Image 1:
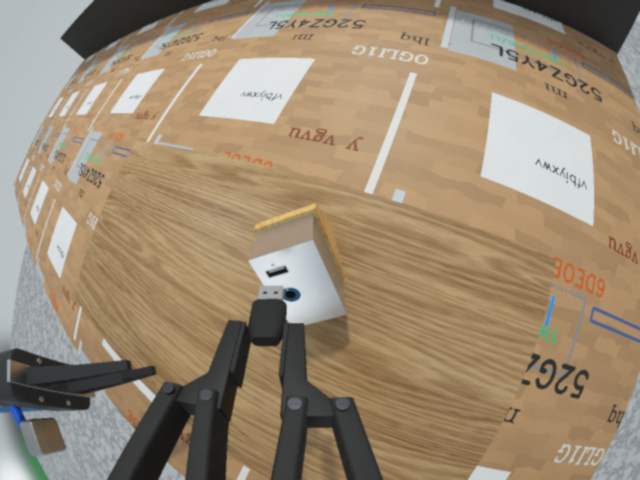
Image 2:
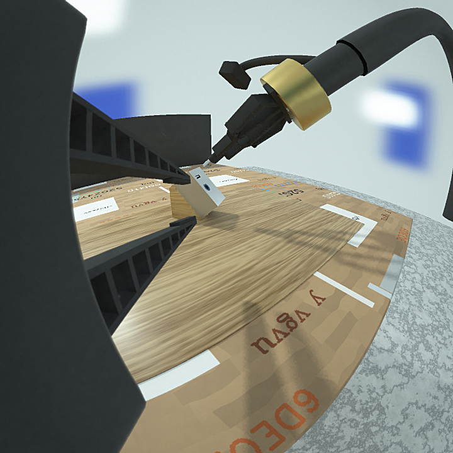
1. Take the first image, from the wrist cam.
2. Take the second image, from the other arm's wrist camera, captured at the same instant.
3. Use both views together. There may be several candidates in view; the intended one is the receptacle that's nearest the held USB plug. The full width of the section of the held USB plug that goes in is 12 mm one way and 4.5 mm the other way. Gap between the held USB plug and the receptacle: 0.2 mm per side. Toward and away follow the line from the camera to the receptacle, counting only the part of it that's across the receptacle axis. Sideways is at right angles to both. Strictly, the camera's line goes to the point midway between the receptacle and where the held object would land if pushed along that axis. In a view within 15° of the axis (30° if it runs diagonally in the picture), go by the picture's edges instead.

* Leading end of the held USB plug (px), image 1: (271, 288)
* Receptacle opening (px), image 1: (277, 271)
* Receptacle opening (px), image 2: (198, 176)
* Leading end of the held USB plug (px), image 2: (205, 166)
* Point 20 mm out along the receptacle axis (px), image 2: (208, 167)
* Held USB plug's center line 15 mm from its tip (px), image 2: (213, 159)
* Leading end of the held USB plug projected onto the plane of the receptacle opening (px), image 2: (196, 174)
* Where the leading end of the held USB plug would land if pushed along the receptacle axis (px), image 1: (276, 266)
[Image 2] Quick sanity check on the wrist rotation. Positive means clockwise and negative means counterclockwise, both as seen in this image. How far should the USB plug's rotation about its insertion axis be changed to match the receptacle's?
-20°
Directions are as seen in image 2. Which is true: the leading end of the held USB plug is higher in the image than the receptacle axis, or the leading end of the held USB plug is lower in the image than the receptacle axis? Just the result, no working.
Higher
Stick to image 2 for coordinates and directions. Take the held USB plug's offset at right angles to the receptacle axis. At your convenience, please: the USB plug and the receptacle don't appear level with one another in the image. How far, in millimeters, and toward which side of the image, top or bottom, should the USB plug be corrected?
Toward the bottom, 3.2 mm
